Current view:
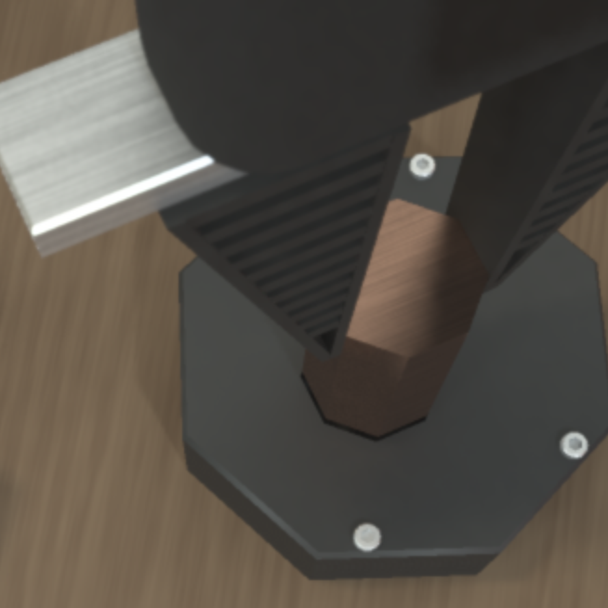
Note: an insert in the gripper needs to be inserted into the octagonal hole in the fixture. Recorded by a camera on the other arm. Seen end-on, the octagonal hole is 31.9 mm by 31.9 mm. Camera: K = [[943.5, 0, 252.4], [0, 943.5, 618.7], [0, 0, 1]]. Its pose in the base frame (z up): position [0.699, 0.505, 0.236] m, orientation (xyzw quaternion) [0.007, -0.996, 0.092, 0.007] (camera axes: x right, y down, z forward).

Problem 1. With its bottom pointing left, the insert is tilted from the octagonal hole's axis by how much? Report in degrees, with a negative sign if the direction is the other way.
0
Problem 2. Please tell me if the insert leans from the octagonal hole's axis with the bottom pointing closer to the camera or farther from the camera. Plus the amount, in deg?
0°
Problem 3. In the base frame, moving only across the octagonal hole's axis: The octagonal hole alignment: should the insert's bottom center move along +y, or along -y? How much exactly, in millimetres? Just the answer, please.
-y, 0.1 mm
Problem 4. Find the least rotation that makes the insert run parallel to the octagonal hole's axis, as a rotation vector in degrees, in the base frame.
[0, 0, 0]
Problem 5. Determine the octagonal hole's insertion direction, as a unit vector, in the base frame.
[0.00, 0.00, -1.00]
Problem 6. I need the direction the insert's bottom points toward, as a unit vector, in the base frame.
[0.00, 0.00, -1.00]
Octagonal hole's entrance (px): (371, 374)
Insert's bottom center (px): (373, 369)
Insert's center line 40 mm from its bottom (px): (402, 278)
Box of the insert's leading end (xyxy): [305, 306, 441, 433]
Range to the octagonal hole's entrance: 23.7 cm
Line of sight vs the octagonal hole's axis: 26°
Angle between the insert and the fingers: 1°
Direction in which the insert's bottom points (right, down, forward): [-0.02, 0.19, 0.98]
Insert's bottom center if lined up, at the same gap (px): (373, 368)
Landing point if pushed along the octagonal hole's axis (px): (371, 374)
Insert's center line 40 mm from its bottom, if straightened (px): (402, 278)
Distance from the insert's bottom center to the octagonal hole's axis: 0.1 mm
